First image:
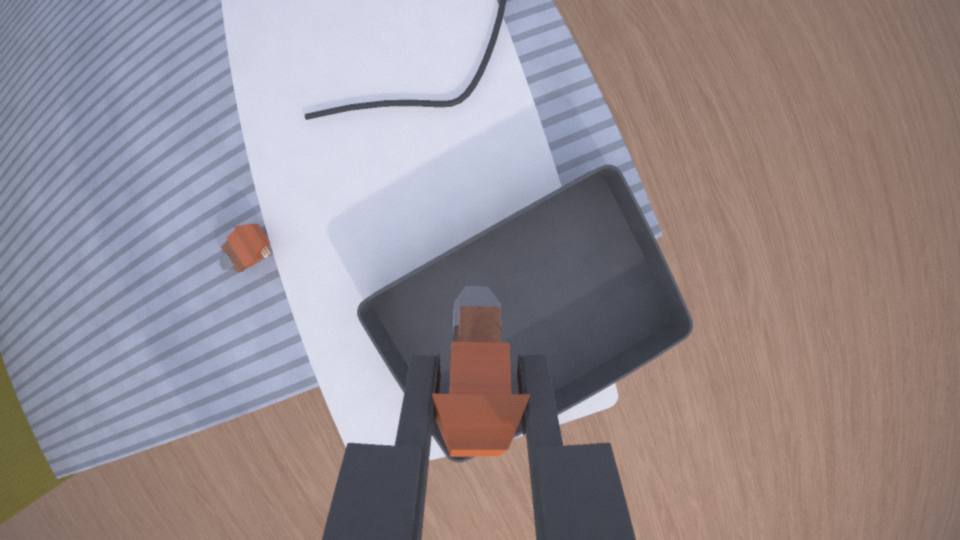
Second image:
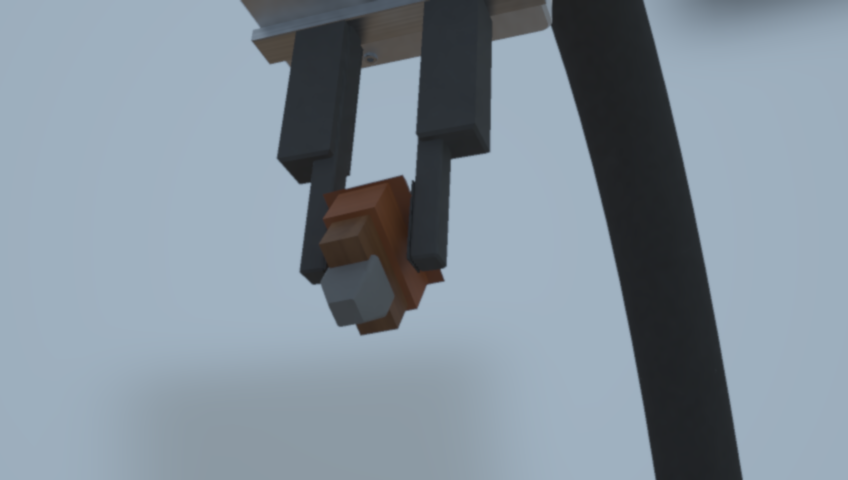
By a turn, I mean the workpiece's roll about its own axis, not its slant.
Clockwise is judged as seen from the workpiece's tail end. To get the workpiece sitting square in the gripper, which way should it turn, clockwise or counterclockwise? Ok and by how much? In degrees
Counterclockwise, 4°
